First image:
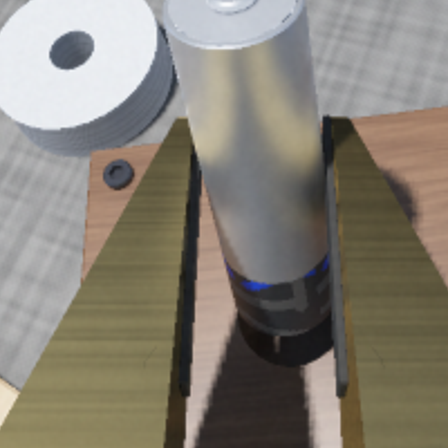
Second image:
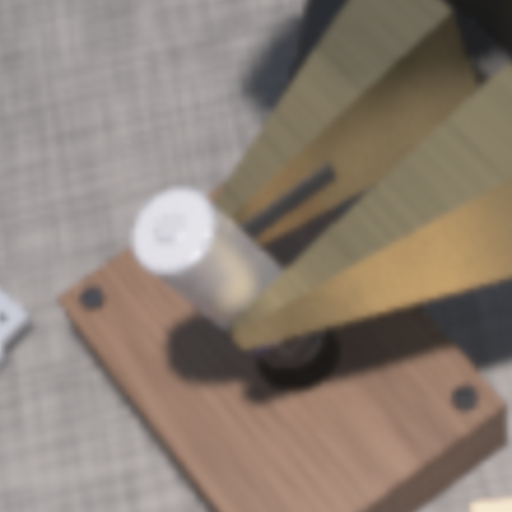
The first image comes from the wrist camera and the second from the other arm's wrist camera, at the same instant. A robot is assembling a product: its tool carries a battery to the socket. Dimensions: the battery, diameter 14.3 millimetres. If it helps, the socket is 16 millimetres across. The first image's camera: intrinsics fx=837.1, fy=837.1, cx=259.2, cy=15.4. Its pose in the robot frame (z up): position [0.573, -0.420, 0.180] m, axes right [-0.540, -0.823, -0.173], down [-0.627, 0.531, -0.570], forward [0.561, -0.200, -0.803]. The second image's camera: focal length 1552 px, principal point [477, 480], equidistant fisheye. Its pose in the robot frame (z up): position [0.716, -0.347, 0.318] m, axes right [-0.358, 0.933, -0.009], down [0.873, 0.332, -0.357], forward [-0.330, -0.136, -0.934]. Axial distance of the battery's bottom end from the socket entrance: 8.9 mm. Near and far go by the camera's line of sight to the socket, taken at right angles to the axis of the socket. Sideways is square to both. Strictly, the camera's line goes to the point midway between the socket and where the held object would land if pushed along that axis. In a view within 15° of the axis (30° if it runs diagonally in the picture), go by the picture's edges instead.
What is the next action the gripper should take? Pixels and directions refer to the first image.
Swing the battery's rear end 9 deg left and 14 deg to the near side, pivoting on its leading end. Then push it straight in.

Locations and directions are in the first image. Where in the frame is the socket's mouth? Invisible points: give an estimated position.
[291, 308]

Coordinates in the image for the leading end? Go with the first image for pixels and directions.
[285, 289]

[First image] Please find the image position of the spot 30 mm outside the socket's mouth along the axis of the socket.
[254, 233]

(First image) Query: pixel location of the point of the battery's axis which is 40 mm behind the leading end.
[246, 73]

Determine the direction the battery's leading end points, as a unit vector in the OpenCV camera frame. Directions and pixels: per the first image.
[0.12, 0.78, 0.62]

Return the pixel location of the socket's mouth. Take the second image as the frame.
[297, 354]

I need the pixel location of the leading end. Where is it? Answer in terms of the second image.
[290, 330]

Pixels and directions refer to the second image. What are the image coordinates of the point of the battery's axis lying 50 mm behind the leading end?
[172, 229]

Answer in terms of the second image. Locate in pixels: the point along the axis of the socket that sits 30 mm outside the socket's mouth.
[277, 277]

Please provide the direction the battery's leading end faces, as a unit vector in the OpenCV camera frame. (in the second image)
[0.26, 0.22, 0.94]

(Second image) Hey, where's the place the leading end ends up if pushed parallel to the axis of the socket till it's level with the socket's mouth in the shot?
[295, 352]

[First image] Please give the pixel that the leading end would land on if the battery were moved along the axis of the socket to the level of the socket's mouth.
[294, 308]

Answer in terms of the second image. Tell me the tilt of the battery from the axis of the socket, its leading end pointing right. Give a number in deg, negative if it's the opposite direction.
16

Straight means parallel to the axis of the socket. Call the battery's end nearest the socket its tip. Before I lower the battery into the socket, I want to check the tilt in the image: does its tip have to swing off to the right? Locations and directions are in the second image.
No
